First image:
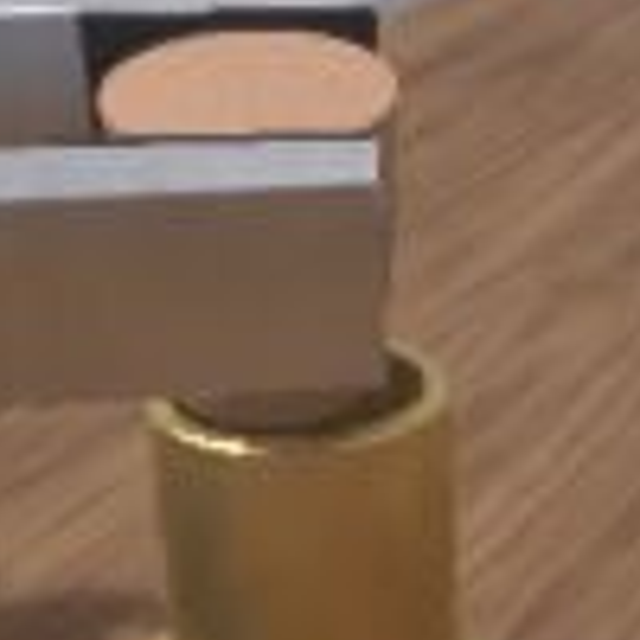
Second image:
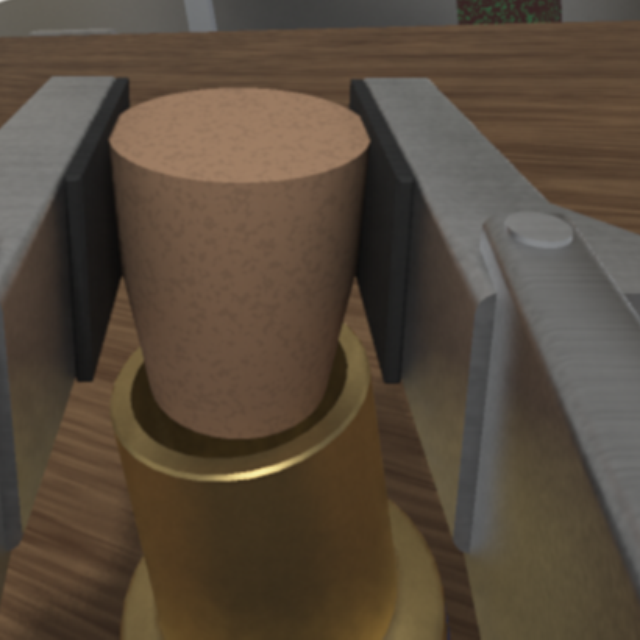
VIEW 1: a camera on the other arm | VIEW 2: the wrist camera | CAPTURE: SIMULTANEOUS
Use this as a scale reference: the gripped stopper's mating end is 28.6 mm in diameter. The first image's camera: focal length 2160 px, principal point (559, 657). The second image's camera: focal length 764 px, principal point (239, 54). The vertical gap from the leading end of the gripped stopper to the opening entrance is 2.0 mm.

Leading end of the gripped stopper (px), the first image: (274, 372)
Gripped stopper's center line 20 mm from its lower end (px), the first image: (259, 210)
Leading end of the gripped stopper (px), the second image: (238, 373)
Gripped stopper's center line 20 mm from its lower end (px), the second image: (239, 232)
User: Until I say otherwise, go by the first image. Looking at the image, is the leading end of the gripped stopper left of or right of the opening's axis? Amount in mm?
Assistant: Left, 2.6 mm
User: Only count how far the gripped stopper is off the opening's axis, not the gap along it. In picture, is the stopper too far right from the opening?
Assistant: No
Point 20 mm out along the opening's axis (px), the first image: (286, 214)
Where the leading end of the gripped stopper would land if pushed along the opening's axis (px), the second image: (240, 385)
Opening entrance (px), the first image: (298, 386)
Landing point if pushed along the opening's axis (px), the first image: (275, 388)
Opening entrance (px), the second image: (238, 373)
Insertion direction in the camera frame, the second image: [0.16, 0.95, 0.26]
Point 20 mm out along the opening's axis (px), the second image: (213, 238)
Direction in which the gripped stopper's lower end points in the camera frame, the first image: [-0.01, 0.78, 0.63]
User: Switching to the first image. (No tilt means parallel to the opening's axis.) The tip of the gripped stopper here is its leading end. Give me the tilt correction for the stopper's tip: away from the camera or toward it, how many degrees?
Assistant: Toward the camera, 9°
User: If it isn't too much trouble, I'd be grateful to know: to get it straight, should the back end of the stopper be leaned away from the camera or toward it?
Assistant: Away
